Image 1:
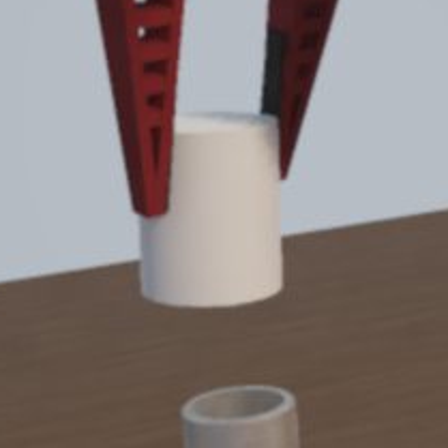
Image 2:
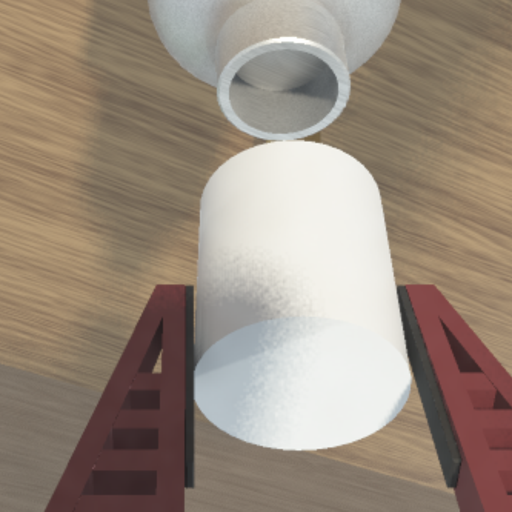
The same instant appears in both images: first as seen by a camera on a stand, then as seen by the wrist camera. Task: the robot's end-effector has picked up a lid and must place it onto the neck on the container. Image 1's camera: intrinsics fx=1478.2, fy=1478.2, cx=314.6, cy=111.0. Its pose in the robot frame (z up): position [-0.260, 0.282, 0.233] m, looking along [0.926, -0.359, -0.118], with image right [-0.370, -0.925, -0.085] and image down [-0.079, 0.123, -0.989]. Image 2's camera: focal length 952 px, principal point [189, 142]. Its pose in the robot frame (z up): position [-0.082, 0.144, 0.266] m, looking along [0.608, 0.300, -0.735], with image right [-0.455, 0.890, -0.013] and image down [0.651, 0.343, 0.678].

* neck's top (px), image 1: [237, 403]
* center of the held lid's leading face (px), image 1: [211, 288]
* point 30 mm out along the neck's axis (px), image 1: [223, 248]
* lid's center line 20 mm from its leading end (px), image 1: [208, 184]
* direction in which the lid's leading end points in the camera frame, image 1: [0.02, 0.99, 0.14]
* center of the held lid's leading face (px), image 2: [289, 208]
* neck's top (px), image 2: [283, 93]
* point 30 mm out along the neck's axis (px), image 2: [296, 231]
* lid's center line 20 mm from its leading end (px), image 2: [296, 312]
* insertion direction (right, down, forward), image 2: [0.01, -0.68, 0.74]
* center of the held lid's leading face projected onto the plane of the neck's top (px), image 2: [281, 112]
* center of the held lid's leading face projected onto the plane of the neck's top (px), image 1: [222, 400]
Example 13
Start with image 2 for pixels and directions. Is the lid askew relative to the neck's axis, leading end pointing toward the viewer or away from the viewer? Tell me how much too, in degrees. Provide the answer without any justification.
4 degrees away
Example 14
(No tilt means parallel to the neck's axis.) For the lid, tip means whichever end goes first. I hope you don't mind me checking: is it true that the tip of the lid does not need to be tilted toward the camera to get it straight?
No
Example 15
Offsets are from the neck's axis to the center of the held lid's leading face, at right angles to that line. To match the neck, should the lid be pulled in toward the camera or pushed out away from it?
Pulled in
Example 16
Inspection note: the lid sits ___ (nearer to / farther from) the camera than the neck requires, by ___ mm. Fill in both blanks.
Farther from, 4 mm
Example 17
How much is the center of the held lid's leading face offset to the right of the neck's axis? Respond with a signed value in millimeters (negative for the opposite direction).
-1
